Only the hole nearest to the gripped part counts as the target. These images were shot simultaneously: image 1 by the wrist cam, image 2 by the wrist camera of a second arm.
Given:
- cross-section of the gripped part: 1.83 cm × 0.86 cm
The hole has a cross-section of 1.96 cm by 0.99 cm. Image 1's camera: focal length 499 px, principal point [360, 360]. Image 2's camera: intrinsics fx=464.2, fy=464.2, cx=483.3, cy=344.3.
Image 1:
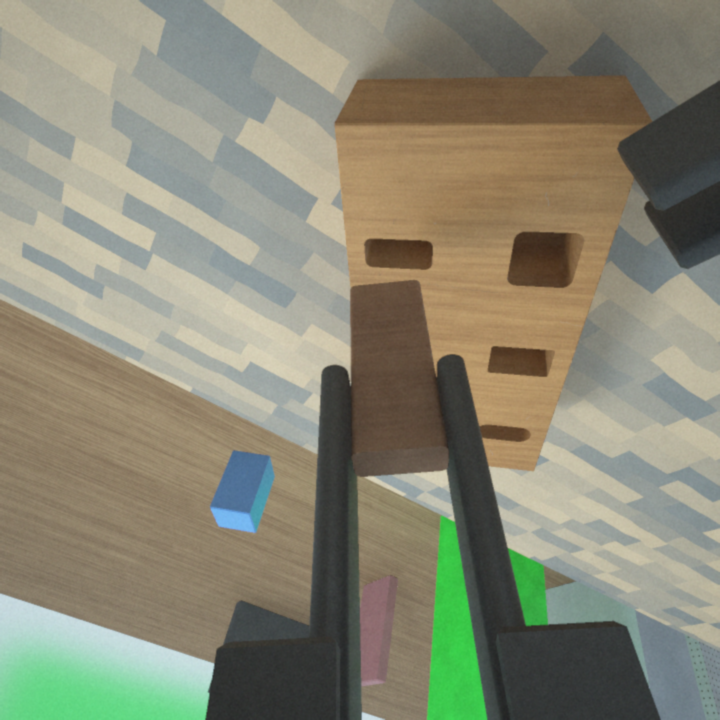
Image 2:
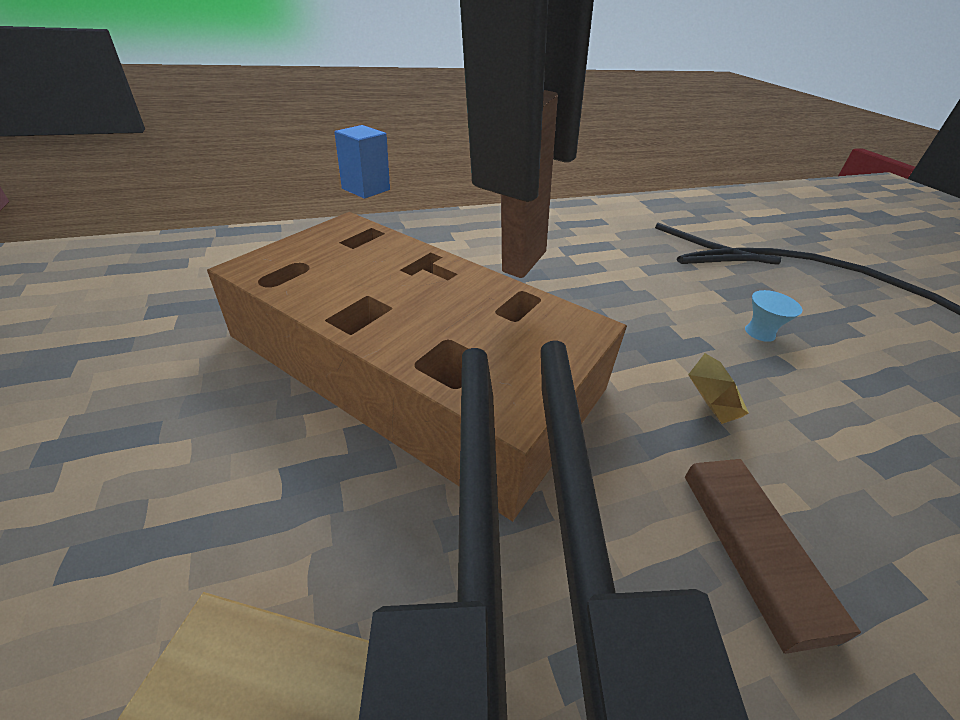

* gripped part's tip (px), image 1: [385, 295]
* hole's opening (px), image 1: [398, 254]
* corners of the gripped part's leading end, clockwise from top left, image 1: [349, 285], [420, 278], [420, 305], [353, 311]
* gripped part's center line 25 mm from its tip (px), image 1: [391, 363]
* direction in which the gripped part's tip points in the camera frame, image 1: [-0.02, -0.71, 0.70]
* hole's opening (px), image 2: [518, 305]
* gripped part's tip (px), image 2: [524, 259]
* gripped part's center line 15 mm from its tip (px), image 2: [525, 222]
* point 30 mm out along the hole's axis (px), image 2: [529, 229]
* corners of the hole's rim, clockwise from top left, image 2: [492, 312], [520, 289], [543, 299], [516, 323]
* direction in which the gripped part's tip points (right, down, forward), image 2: [0.04, 0.66, 0.75]
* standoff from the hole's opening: 18.1 mm
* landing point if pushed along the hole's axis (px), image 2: [518, 303]
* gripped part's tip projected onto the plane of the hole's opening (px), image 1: [394, 256]

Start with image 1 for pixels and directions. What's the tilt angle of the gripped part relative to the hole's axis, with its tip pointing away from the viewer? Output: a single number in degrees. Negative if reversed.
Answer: 2

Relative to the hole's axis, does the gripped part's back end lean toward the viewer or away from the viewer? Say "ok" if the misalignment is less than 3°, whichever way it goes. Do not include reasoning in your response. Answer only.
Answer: ok

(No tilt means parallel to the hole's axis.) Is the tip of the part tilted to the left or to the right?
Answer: The tip is tilted to the left.

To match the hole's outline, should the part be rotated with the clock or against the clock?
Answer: with

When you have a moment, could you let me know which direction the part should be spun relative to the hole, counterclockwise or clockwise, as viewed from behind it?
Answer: Clockwise

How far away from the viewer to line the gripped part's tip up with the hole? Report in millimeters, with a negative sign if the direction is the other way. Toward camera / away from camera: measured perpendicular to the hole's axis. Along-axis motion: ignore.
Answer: -0.9

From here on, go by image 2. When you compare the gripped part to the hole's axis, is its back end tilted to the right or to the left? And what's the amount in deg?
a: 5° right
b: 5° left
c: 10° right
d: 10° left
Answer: b
